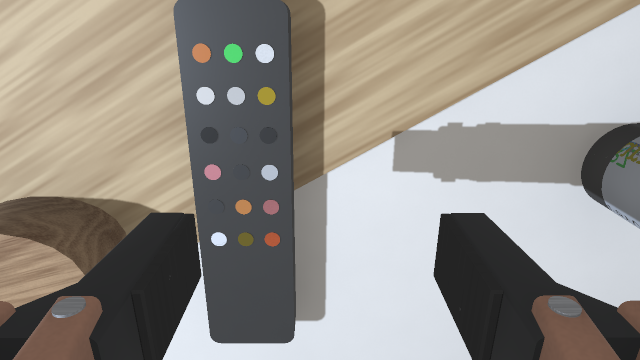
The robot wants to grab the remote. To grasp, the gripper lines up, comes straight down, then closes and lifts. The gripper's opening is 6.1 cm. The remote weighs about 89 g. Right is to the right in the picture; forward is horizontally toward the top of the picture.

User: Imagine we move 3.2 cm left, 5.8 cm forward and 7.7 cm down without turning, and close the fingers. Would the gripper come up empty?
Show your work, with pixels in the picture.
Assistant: Open fingertips: [155, 10] and [314, 11]
Their height above the table: 0.9 cm
Way in: clear.
The fingers overlap it by 0.7 cm from their tips.
Width at the pads: 4.1 cm
Once gripped, the pads press on it head-on.
Weight: about 89 g
Center of mass: [246, 190], 7.5 cm horizontally from the middle of where it's gripped
The pads can hold that.
Answer: No

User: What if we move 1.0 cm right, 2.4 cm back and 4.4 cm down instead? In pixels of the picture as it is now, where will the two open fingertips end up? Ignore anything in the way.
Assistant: [263, 241] and [424, 241]
